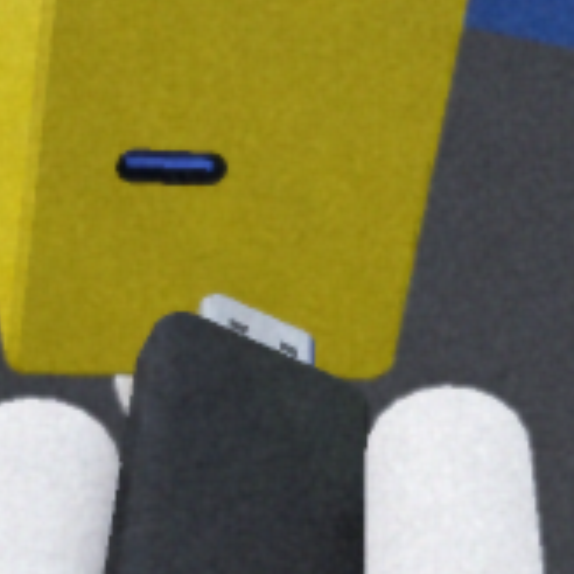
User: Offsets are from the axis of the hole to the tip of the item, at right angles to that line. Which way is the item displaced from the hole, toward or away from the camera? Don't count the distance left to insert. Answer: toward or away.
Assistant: toward
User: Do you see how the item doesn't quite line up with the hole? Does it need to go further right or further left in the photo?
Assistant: It needs to go further left.
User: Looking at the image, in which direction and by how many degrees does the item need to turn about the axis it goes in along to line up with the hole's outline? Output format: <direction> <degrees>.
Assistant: counterclockwise 18
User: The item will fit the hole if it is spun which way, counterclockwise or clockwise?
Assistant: counterclockwise
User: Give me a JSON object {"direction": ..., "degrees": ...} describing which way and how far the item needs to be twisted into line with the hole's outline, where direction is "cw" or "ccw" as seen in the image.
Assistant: {"direction": "ccw", "degrees": 18}
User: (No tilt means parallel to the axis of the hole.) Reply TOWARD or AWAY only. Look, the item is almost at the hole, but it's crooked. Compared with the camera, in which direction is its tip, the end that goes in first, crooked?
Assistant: AWAY
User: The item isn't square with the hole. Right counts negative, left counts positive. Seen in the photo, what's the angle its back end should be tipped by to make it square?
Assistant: -12°
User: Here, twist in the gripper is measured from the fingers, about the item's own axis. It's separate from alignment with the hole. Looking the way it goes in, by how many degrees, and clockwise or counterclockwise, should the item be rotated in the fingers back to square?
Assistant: It should be rotated 30° counterclockwise back to square.
